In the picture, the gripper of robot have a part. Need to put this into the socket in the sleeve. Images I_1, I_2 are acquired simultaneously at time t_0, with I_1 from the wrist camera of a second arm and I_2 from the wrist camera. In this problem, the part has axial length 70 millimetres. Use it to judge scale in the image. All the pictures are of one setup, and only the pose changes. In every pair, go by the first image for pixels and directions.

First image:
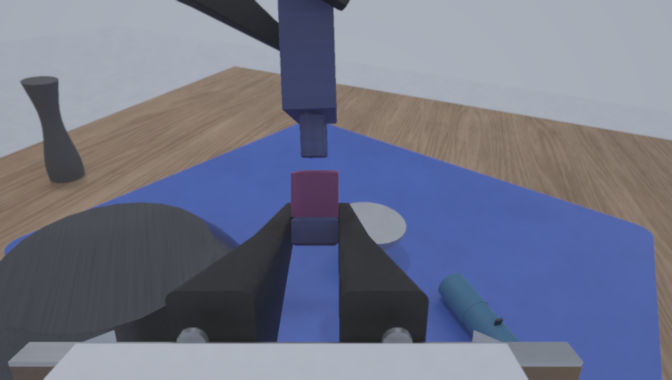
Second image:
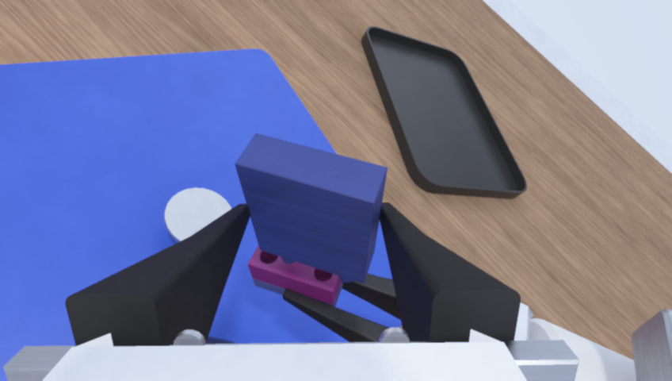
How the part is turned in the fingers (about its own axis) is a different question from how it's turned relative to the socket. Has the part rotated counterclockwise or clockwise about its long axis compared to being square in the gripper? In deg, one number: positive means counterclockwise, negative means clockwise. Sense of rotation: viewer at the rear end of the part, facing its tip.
-20.2
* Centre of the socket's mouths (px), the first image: (317, 171)
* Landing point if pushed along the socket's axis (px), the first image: (315, 171)
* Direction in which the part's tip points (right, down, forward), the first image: [0.03, 1.00, 0.08]
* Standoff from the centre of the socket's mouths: 5 mm

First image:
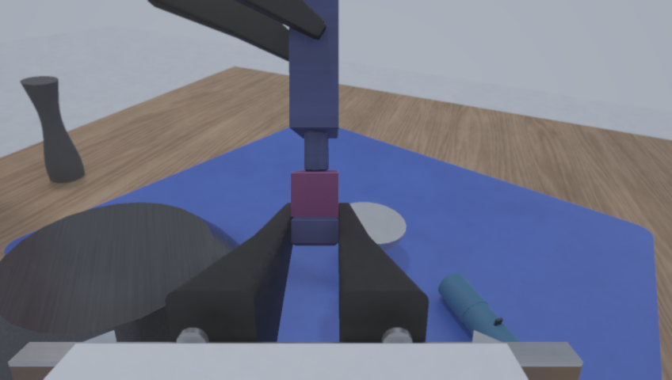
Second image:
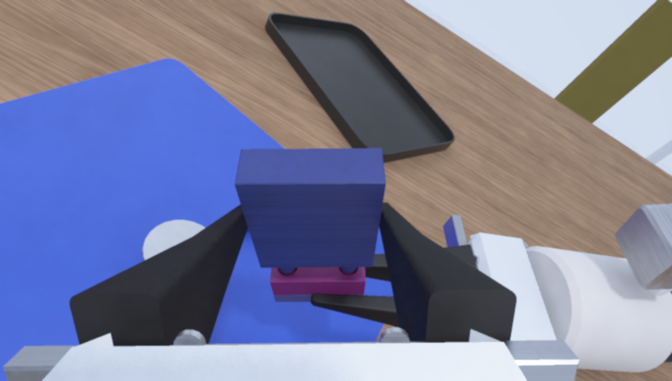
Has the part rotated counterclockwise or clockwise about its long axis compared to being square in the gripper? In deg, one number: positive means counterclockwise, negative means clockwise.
0.0
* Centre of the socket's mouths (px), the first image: (317, 171)
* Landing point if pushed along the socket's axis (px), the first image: (317, 171)
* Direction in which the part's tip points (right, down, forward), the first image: [0.00, 1.00, 0.06]
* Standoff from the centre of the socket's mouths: 0 mm

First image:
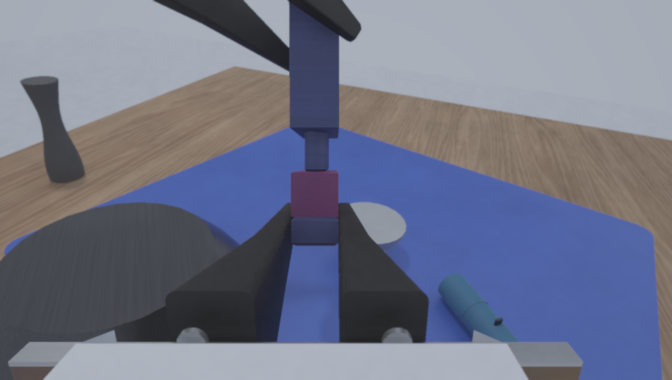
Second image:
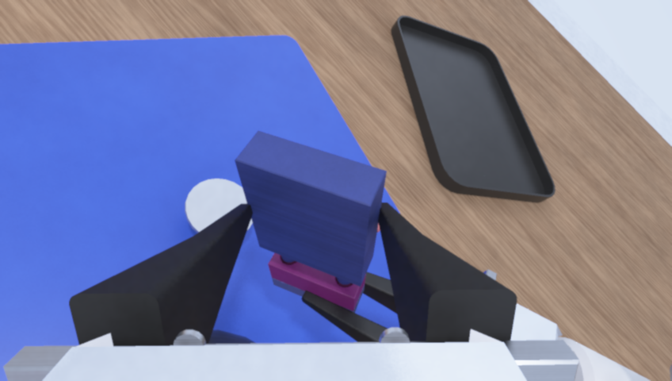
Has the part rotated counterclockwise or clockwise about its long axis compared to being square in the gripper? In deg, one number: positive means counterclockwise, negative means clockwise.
-23.8
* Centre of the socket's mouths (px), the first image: (317, 171)
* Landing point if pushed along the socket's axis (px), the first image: (317, 171)
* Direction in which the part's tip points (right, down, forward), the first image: [0.00, 1.00, 0.06]
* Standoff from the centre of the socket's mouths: 0 mm
